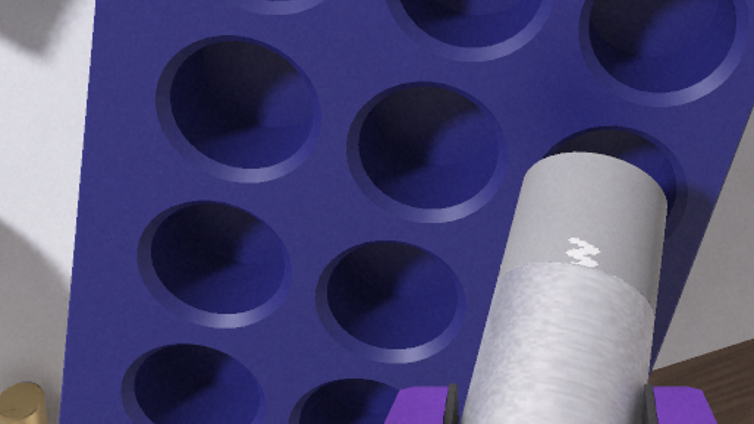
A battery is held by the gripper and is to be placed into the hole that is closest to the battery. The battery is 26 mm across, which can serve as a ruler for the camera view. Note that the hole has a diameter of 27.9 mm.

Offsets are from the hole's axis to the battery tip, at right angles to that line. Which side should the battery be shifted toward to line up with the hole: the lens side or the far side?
the far side

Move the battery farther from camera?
Yes

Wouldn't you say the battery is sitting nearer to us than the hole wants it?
Yes

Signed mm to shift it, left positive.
-2.6 mm

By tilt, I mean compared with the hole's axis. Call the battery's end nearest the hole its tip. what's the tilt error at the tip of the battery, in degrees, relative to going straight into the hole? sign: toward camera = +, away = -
+22°

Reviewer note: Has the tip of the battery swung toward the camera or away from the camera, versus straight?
The tip has swung 22° toward the camera.

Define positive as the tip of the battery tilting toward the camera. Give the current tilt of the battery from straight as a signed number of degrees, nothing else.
22

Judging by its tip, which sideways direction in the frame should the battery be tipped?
Left
